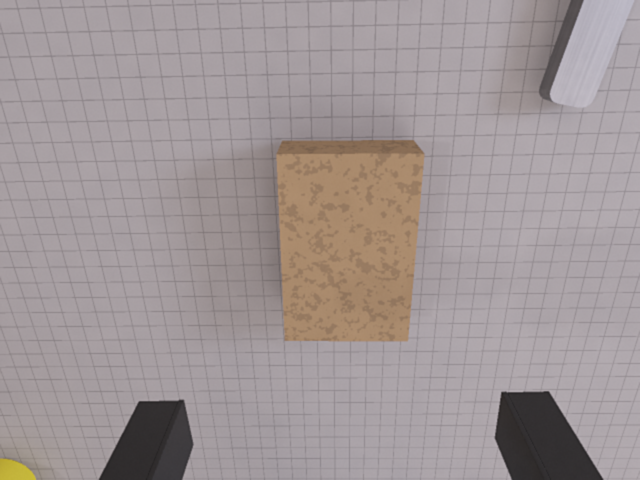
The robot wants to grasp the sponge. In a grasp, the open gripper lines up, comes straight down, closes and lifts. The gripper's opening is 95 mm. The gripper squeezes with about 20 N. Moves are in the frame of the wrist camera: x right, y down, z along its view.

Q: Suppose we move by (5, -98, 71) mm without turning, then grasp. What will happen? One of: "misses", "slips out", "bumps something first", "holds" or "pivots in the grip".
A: holds

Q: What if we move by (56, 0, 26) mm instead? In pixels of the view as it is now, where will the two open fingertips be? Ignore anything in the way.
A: (360, 394) and (623, 387)

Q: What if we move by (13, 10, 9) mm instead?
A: (236, 442) and (527, 436)

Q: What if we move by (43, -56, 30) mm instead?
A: (324, 241) and (581, 232)

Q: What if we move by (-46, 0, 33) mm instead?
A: (92, 388) and (340, 381)

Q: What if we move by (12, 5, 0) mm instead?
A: (229, 437) and (537, 430)

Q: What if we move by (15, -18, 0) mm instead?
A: (236, 363) and (545, 354)
